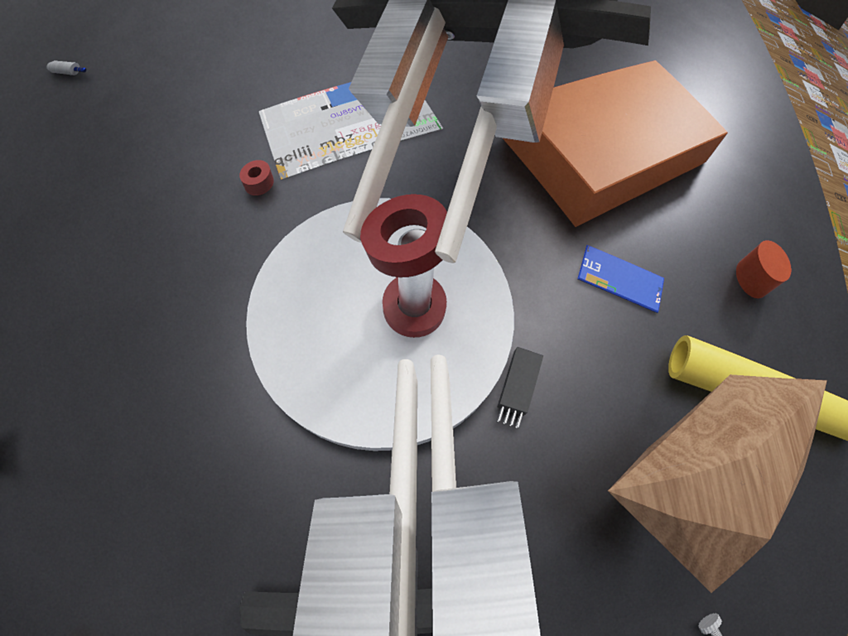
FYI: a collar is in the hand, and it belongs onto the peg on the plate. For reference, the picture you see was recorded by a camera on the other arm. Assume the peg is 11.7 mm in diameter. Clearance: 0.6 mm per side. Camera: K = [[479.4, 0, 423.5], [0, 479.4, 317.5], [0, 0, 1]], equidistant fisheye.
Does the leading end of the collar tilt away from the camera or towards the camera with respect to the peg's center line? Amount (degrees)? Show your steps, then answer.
Leading end at (409, 242)
10 mm back along its center line: (401, 218)
If it were straight, that would be at (410, 223)
The difference has a component of 5.1 px away from the camera
At about 3.2 px/mm, that's 5.1 / 3.2 = 1.6 mm
Its top leans asin(1.6 / 10) = 9° that way, so its leading end points towards the camera
So: towards, 9°

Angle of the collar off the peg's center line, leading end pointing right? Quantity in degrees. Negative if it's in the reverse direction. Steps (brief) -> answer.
Leading end at (409, 242)
10 mm back along its center line: (401, 218)
If it were straight, that would be at (410, 223)
The difference has a component of 9.3 px left
At about 3.86 px/mm, that's 9.3 / 3.86 = 2.4 mm
Its top leans asin(2.4 / 10) = 14° that way, so its leading end points right
So: 14

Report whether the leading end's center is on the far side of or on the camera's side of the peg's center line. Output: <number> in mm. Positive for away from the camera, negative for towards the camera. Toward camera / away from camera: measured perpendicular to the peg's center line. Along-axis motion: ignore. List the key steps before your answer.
Leading end at (409, 242), peg at (417, 243)
Gap along the axis ≈ 7.3 mm
Pushed straight on, it lands at (409, 255)
Its miss has a component of 12.0 px towards the camera
Scale that way ≈ 2.96 px/mm
Offset = 12.0 / 2.96 = 4.1 mm
So: -4.1
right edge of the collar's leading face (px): (452, 237)
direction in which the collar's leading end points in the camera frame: [0.20, 0.51, 0.84]
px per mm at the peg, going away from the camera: 2.9
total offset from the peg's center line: 4.6 mm
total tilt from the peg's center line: 17°
